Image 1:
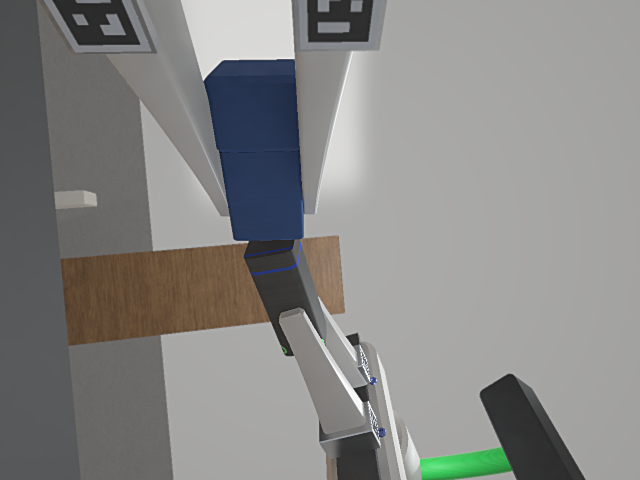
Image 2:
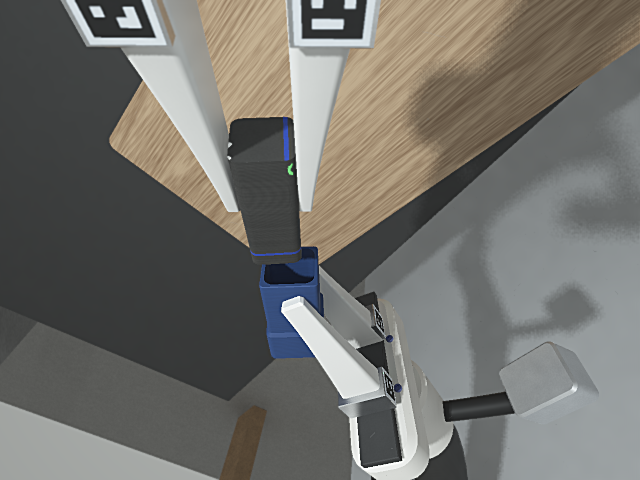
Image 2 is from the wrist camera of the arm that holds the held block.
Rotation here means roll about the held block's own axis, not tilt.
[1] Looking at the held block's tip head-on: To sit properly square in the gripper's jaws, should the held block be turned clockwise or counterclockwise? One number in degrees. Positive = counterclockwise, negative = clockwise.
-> 3
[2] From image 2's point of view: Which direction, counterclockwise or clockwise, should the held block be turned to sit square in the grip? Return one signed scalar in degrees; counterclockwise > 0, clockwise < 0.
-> -3
